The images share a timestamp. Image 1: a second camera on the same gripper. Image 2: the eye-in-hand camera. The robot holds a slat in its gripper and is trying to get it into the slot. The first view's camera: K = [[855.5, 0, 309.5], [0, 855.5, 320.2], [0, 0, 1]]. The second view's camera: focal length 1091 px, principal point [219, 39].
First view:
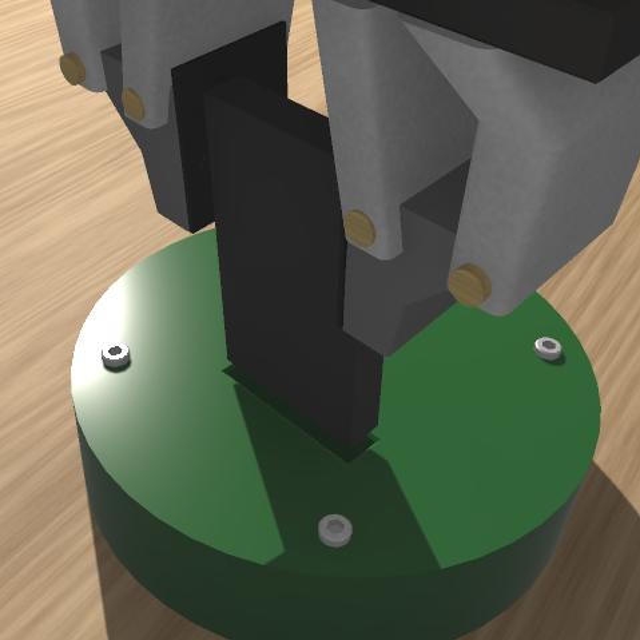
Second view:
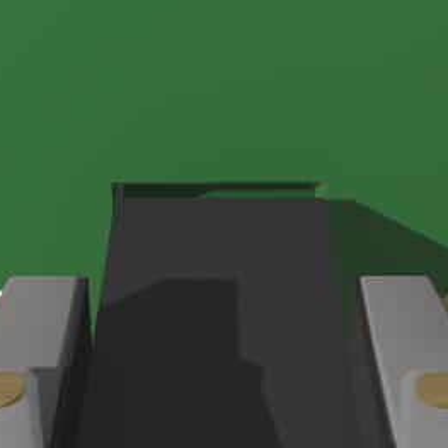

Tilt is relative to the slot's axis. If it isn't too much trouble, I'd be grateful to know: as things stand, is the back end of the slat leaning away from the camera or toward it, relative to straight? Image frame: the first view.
Toward
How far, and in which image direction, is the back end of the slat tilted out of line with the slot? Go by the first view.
4° to the left
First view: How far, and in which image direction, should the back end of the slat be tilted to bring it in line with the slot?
4° to the right
